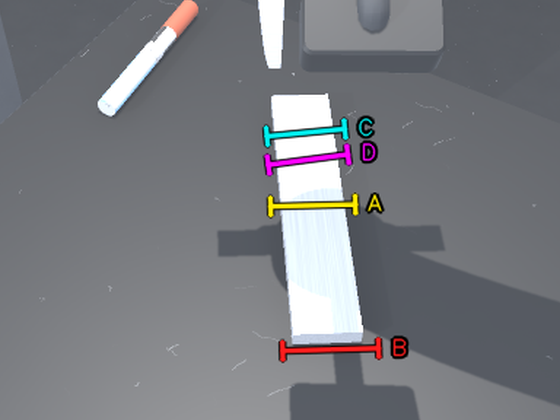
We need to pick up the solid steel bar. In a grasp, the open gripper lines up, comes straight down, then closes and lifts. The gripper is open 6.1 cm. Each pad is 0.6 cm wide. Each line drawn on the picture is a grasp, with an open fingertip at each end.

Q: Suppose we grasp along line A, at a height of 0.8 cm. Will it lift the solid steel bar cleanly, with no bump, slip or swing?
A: Yes.
